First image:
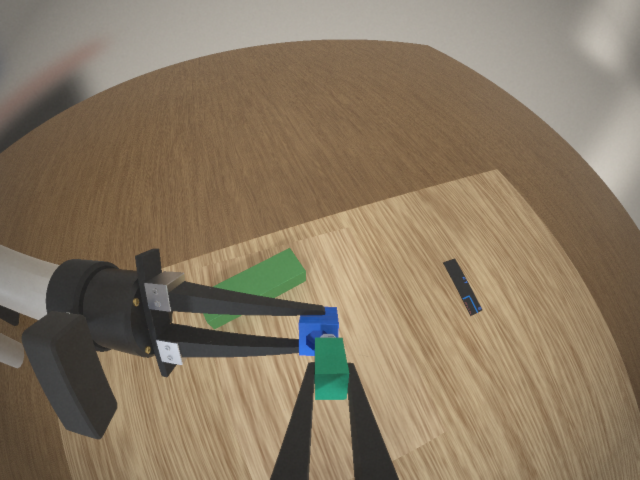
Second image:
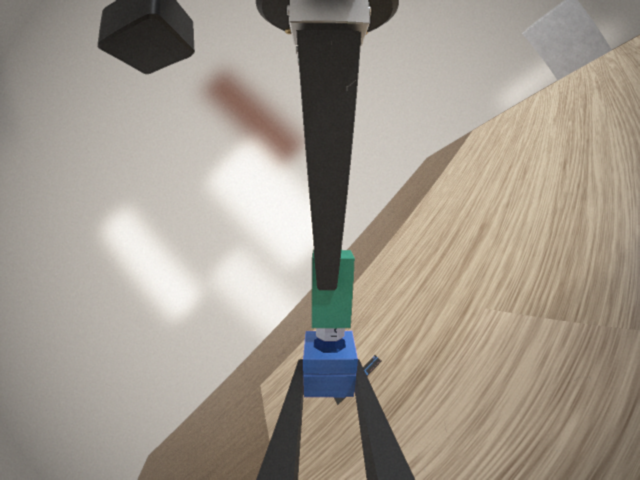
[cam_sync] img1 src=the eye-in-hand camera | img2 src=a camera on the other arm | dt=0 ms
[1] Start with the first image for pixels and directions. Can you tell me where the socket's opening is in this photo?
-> (318, 340)

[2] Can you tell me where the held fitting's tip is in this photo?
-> (327, 343)

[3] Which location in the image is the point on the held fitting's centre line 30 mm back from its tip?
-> (330, 378)

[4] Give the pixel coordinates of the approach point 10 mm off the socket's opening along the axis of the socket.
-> (318, 350)

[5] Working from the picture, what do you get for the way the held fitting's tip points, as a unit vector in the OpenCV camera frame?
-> [-0.02, -0.19, 0.98]

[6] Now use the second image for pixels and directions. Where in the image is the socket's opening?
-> (329, 343)

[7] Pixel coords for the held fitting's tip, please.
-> (330, 334)

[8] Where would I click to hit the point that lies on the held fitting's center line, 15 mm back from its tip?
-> (331, 303)

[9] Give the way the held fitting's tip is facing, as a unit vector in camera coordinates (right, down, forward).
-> [-0.01, 0.98, 0.19]

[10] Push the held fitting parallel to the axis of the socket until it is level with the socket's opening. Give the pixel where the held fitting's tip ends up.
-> (330, 337)

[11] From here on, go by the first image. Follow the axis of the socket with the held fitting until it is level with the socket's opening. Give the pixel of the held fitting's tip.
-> (327, 341)

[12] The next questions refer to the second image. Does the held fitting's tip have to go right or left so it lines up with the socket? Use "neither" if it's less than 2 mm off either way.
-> neither

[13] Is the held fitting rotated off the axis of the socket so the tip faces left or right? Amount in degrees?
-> 0°

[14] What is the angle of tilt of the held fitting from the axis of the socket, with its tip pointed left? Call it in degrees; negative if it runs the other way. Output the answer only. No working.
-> 0

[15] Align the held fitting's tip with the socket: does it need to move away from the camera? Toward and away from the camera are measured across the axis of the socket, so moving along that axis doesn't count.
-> no

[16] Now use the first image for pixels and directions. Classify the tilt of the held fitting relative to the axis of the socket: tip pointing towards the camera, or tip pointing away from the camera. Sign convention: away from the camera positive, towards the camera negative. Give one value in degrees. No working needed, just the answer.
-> 0

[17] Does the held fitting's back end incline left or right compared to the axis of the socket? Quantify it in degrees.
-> right, 2°

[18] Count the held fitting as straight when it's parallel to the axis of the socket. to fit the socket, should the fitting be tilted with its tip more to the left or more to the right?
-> right
